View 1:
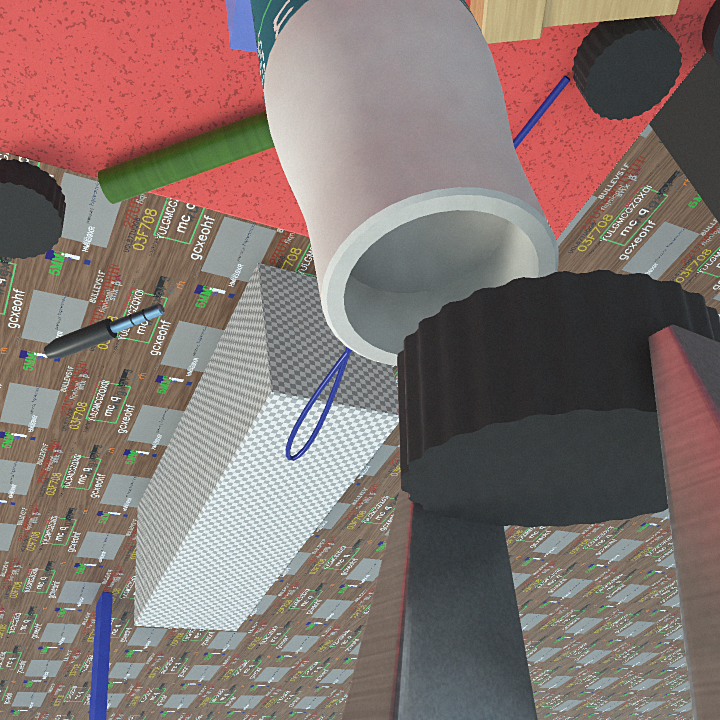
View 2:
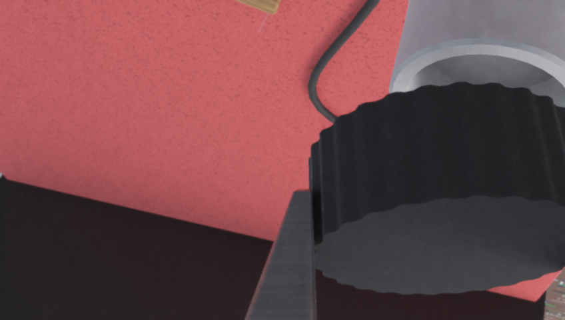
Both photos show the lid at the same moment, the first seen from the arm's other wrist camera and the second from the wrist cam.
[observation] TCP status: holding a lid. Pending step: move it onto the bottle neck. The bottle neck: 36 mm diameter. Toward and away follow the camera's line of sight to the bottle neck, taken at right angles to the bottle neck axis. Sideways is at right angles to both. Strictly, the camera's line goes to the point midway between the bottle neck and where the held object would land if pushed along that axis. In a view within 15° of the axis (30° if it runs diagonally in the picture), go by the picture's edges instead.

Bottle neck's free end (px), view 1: x=441, y=290
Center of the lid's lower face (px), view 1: x=553, y=358
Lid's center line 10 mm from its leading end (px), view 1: x=562, y=427
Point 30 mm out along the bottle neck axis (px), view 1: x=494, y=455
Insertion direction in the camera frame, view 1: [-0.15, -0.74, 0.65]
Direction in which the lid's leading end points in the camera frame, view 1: [0.00, -0.88, 0.47]
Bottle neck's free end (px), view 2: x=485, y=106
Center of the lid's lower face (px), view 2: x=437, y=155
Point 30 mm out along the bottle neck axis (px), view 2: x=461, y=255
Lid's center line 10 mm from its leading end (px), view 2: x=445, y=212
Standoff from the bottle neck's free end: 17.7 mm
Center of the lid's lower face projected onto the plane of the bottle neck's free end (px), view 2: x=454, y=70
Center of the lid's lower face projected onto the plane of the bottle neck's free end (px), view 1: x=516, y=270

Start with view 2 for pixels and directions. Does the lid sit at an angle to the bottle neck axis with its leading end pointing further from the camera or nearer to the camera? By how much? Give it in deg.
3° nearer

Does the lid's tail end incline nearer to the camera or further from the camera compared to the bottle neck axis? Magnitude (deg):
3° further

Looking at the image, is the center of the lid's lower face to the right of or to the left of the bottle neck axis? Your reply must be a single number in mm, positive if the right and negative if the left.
-6.4

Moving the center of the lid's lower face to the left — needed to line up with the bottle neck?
No

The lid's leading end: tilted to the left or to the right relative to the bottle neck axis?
Left

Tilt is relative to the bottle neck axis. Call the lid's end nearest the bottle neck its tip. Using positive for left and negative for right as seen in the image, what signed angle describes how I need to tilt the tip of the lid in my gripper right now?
-16°

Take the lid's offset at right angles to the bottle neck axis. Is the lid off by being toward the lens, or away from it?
Toward the lens, 9.4 mm.

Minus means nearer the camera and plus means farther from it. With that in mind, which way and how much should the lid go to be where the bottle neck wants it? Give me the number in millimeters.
+9.4 mm
